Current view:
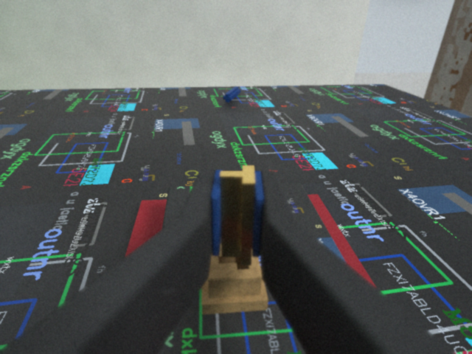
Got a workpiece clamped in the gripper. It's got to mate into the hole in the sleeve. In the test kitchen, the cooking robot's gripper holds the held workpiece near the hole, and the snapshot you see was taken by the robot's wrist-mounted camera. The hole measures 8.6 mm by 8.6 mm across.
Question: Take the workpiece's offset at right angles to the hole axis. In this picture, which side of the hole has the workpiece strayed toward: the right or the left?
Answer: It has strayed toward the right.
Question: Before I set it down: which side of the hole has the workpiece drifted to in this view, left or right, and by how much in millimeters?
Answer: Right, 1 millimeter
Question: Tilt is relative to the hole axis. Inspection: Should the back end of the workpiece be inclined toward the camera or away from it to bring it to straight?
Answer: The back end should be inclined 3° away from the camera.
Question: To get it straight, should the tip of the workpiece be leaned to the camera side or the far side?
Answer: Lean it 3° to the camera side.
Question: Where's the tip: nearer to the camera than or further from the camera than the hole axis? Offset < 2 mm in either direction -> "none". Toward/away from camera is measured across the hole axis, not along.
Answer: Nearer
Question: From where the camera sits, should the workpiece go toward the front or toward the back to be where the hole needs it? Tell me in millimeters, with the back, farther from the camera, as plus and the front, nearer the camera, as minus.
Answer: +5 mm
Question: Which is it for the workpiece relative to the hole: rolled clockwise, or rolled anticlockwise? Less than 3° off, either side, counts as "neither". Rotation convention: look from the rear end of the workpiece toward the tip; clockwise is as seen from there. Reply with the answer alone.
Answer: Clockwise
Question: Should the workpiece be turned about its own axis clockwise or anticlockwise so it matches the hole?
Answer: Anticlockwise
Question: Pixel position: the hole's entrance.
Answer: (232, 258)
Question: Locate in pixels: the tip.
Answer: (236, 254)
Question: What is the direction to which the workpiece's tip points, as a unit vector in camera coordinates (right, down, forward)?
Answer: [-0.01, 0.85, 0.52]
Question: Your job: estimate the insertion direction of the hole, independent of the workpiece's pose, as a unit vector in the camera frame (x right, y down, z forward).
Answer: [-0.03, 0.88, 0.48]
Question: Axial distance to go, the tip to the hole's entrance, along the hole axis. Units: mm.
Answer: 7 mm
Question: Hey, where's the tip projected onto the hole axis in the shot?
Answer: (233, 241)
